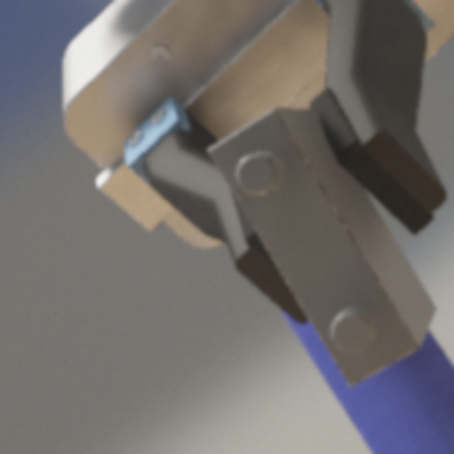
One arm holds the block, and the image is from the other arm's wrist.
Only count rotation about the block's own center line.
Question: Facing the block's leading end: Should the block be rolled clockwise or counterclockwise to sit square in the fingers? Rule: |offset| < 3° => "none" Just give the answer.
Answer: Counterclockwise
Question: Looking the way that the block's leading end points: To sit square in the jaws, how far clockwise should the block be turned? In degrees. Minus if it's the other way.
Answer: 11
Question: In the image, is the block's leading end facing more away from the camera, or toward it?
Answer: Toward
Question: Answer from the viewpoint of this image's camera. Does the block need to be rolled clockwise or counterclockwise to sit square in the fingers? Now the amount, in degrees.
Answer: Counterclockwise, 11°
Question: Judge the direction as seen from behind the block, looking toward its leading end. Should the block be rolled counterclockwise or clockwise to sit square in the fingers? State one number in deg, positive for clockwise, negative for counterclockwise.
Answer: 11
